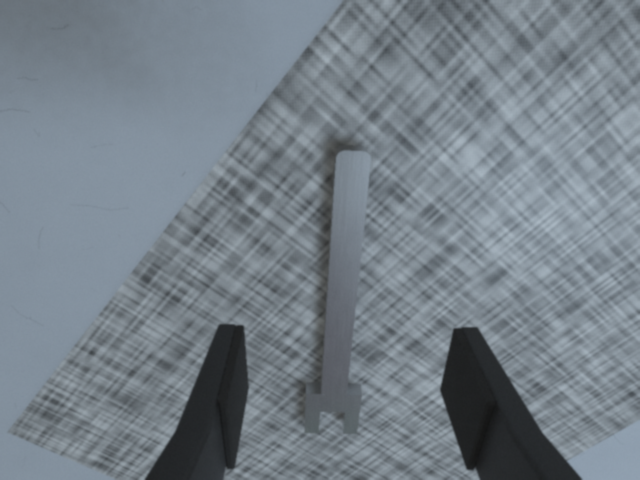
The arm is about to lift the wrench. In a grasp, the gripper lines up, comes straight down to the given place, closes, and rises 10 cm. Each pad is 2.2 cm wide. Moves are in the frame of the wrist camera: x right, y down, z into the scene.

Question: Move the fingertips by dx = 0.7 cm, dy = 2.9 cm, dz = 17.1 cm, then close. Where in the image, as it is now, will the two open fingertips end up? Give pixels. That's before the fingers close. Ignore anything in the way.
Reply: (302, 328) and (380, 329)

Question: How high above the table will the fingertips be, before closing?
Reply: 0.8 cm

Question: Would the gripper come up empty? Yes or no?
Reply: No

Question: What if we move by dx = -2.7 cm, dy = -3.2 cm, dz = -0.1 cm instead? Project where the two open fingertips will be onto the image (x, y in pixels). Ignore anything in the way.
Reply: (141, 232) and (343, 236)

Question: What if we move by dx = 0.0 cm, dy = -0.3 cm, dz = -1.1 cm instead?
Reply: (238, 358) and (459, 360)

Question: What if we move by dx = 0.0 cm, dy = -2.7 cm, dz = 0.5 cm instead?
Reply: (250, 251) and (440, 254)

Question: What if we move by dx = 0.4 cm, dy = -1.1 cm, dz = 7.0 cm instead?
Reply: (283, 285) and (405, 286)
